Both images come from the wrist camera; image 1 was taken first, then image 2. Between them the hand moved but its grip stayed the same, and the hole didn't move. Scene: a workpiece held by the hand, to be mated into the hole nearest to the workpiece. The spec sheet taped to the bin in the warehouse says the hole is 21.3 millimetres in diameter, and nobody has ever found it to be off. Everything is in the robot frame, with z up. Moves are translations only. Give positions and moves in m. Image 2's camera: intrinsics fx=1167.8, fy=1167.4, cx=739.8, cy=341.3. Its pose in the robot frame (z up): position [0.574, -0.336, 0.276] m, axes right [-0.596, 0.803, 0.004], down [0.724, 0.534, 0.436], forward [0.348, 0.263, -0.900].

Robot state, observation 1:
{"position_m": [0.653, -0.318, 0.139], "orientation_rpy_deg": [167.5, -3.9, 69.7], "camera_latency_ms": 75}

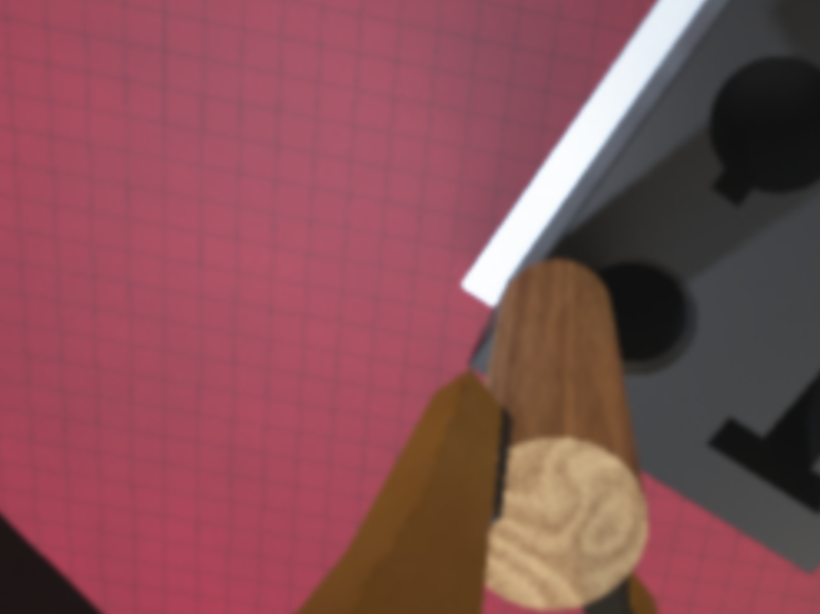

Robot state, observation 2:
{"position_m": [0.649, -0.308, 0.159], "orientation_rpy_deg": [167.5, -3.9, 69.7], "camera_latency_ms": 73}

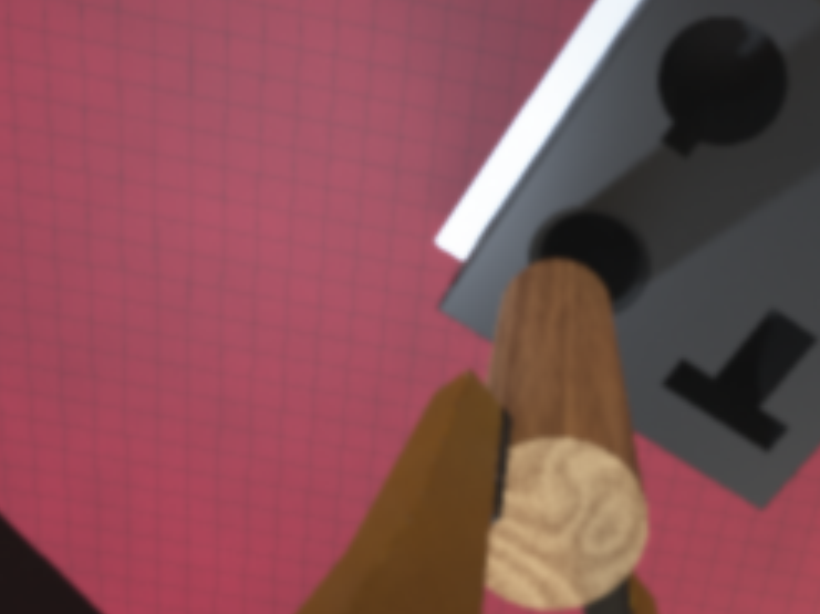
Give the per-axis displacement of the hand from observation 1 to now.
[-0.004, 0.010, 0.020]

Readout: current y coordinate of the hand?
-0.308 m
